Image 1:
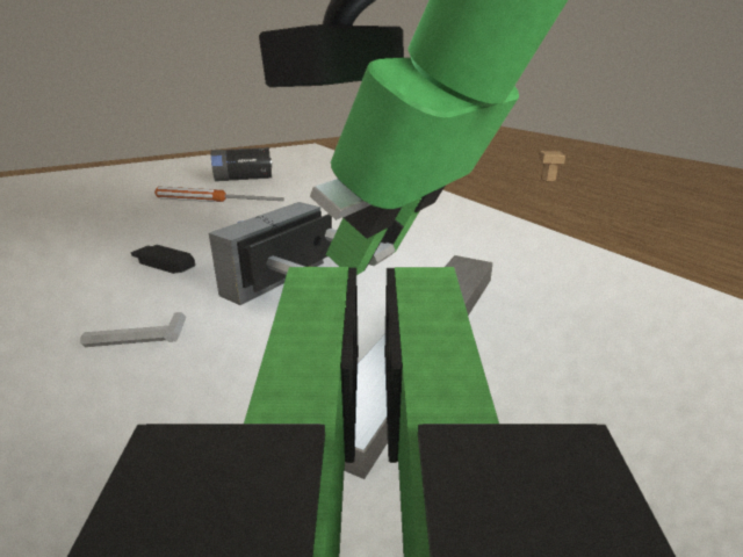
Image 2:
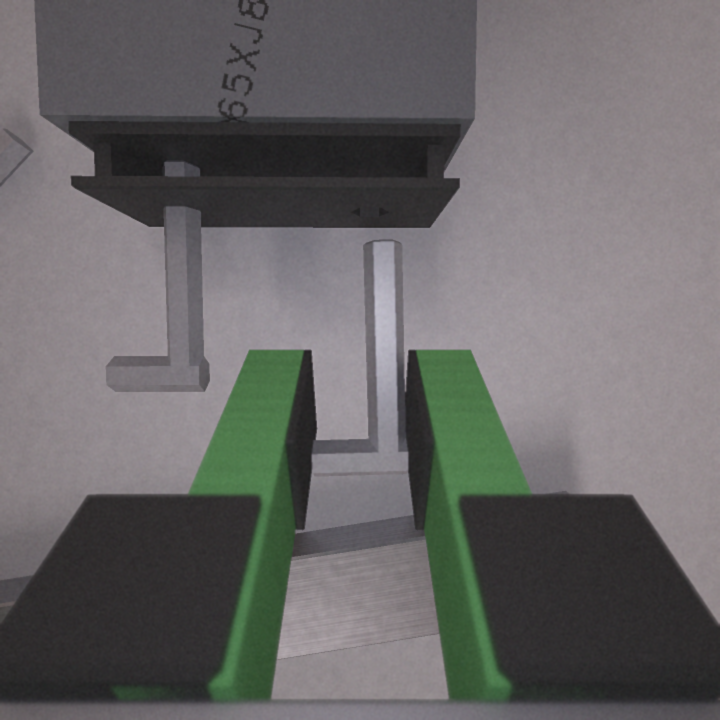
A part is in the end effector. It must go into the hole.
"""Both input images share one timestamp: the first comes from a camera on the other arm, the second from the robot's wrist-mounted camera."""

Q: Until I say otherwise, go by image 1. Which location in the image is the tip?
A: (328, 234)
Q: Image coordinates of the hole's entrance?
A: (317, 241)
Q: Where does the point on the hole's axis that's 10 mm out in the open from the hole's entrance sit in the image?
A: (329, 245)
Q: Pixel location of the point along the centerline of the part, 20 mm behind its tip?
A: (354, 241)
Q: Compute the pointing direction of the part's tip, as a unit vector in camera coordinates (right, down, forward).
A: [-0.82, -0.28, 0.49]
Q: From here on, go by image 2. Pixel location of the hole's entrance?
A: (370, 212)
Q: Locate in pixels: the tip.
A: (382, 242)
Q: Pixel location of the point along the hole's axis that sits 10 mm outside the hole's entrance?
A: (369, 262)
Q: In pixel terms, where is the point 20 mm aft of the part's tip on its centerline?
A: (385, 346)
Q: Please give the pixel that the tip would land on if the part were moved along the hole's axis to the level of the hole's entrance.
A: (382, 203)
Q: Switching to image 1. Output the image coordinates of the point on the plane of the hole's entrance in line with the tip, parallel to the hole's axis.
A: (319, 231)
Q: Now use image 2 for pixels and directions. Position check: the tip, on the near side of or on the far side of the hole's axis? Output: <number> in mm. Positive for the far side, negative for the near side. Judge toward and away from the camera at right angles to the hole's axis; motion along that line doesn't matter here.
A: -5.9
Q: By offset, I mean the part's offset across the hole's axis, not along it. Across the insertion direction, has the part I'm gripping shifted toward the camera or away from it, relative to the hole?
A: It has shifted toward the camera.
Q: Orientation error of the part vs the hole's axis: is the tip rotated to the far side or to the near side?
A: Near side
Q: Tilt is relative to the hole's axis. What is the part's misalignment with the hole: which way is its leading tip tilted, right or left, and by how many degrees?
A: Left, 1.5 degrees
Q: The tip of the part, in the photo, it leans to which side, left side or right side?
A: left
